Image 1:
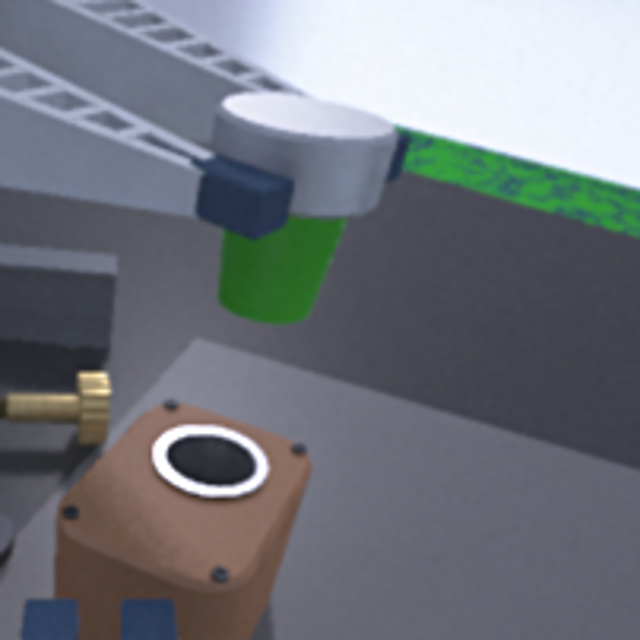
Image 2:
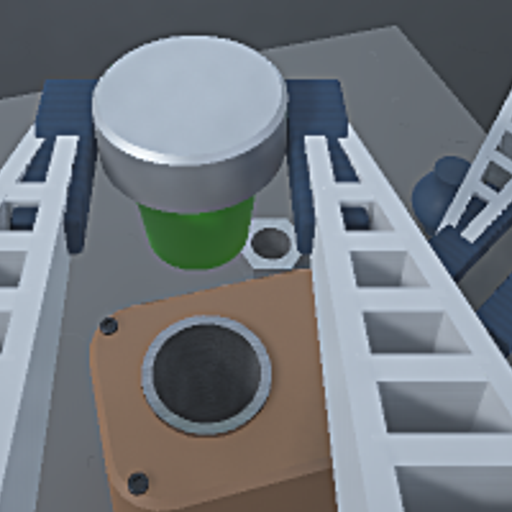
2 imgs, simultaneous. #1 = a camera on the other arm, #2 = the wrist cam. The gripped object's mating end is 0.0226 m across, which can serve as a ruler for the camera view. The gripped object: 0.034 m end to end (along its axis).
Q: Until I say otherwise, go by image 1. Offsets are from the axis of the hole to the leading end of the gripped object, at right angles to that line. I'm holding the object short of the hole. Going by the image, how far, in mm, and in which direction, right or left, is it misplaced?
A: 4.0 mm, right

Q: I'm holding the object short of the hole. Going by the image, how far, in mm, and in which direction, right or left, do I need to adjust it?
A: 4.0 mm, left

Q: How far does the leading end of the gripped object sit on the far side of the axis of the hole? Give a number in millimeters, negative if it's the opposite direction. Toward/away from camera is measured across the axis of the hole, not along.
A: -1.0

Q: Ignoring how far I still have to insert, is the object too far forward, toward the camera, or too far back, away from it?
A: It's too far forward.
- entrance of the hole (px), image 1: x=210, y=459
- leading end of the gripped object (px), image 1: x=263, y=303
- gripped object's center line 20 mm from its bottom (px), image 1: x=288, y=199
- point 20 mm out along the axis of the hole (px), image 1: x=226, y=386
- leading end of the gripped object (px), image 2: x=198, y=229
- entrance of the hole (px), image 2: x=206, y=371
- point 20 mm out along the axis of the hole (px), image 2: x=205, y=313
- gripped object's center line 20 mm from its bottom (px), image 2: x=193, y=151
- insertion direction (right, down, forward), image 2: [0.01, 0.80, 0.60]
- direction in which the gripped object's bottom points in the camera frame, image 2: [0.04, 0.79, 0.61]
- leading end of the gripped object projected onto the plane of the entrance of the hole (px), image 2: x=201, y=354
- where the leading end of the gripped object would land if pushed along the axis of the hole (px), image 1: x=226, y=464
